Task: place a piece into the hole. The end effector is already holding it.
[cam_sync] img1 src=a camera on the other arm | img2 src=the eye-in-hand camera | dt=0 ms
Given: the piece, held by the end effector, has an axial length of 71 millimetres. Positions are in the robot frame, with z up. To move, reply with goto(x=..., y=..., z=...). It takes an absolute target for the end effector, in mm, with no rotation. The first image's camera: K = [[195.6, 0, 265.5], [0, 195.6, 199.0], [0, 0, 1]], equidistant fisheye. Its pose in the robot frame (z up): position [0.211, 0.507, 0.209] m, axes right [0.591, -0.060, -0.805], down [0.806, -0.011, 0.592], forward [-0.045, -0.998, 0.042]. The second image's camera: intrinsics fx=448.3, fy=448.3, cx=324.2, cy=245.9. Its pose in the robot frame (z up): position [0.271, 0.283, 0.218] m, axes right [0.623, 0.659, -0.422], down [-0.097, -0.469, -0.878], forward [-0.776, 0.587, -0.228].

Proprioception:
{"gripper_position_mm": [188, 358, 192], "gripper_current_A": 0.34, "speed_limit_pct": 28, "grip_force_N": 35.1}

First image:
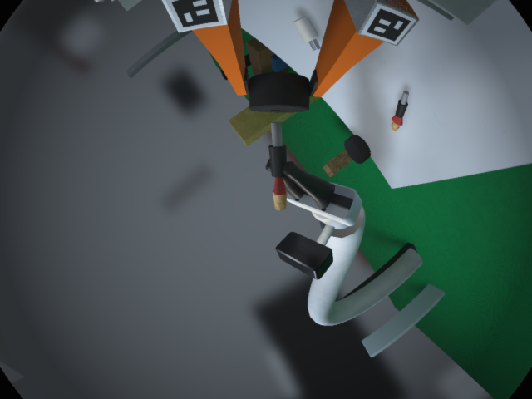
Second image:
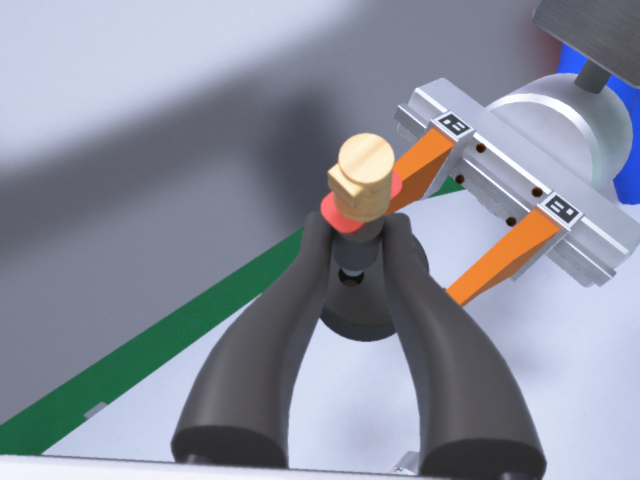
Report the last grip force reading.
35.1 N
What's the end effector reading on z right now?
192 mm
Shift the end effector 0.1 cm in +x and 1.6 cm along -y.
goto(x=189, y=342, z=192)
